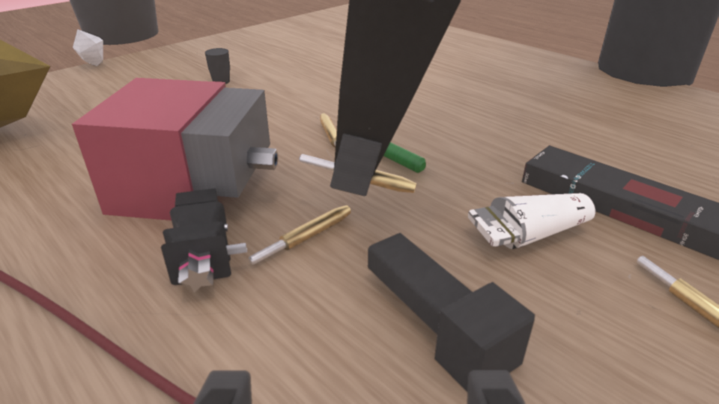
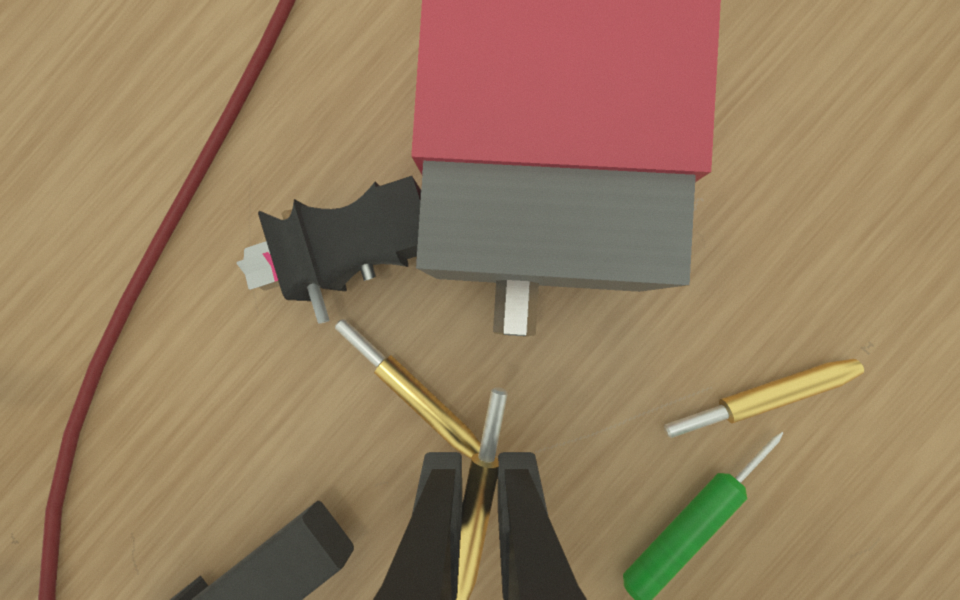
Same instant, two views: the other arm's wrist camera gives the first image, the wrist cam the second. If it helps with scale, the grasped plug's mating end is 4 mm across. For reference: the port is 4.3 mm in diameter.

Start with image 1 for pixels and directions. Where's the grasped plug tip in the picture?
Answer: (300, 157)

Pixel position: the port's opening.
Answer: (275, 159)

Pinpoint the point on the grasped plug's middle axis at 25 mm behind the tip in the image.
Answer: (350, 171)

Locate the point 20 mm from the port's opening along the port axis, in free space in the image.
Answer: (316, 162)

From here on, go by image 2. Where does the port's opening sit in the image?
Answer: (514, 334)

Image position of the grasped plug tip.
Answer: (500, 389)

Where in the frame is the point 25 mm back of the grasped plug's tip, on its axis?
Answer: (480, 487)

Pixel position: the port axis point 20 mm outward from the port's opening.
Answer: (508, 416)

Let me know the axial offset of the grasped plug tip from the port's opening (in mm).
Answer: 13.0

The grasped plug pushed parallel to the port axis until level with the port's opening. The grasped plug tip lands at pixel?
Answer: (503, 334)

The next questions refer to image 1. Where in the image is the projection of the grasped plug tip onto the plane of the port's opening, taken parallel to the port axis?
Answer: (273, 155)

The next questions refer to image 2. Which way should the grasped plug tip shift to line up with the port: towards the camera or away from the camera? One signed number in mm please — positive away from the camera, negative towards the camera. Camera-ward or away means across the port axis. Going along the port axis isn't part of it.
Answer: 3.5

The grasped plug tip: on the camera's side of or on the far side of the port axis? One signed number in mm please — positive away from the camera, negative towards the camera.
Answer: -3.5

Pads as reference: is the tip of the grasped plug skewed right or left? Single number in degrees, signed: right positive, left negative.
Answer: 11

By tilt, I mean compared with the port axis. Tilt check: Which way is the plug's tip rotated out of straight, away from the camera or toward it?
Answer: The tip is rotated 8° toward the camera.

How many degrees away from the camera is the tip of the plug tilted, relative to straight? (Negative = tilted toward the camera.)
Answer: -8°

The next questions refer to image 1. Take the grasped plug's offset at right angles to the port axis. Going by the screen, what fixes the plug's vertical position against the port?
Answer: Bring it lower

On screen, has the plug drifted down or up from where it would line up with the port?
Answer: Up

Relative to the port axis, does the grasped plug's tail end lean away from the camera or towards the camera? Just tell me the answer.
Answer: Towards

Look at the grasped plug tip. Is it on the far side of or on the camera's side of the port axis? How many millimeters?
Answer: 4.0 mm to the camera's side
